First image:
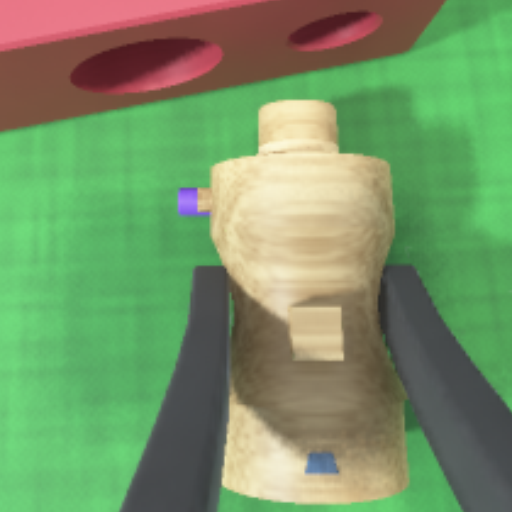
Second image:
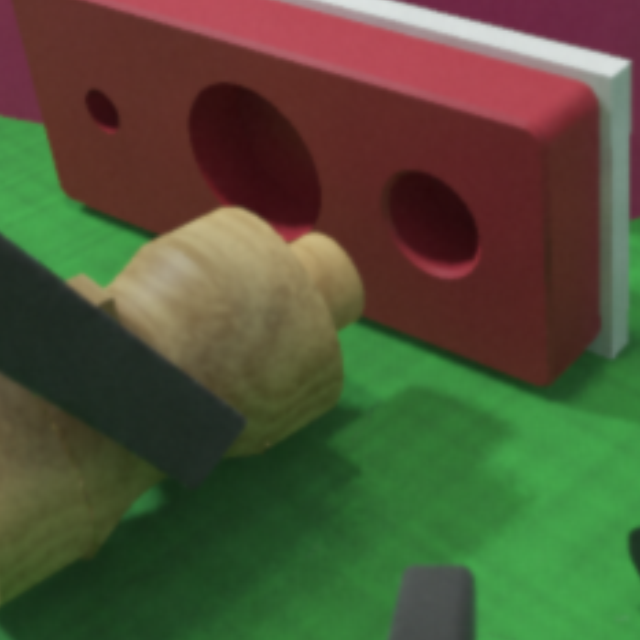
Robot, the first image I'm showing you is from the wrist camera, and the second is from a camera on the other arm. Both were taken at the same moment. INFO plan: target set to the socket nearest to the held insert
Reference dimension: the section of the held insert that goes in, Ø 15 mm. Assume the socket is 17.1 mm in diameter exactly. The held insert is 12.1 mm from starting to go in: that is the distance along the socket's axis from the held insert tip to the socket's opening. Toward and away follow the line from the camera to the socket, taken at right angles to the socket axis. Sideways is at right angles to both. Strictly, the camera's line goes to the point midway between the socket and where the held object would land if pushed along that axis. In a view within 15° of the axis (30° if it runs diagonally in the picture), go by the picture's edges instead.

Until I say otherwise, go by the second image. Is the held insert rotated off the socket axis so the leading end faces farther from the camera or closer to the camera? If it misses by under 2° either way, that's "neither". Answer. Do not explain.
Closer
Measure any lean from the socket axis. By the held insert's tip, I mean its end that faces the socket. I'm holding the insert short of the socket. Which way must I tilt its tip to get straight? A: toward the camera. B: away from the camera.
B
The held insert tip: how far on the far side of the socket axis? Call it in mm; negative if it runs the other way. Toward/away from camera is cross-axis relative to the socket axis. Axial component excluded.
11
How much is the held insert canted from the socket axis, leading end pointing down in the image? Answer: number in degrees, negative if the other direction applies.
8
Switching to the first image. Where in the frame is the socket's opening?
(333, 32)
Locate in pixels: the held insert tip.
(296, 109)
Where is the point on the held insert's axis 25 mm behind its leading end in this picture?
(302, 241)
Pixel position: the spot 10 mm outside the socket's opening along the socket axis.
(346, 81)
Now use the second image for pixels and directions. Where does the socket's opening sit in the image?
(429, 224)
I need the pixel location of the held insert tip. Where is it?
(333, 277)
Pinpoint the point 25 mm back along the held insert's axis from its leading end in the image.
(193, 354)
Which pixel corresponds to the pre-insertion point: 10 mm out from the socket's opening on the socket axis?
(388, 257)
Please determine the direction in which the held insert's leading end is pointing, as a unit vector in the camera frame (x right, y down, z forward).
[0.69, -0.40, 0.60]
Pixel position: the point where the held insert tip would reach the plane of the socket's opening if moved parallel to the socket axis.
(383, 238)
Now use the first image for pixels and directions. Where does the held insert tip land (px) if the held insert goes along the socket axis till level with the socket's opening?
(283, 51)
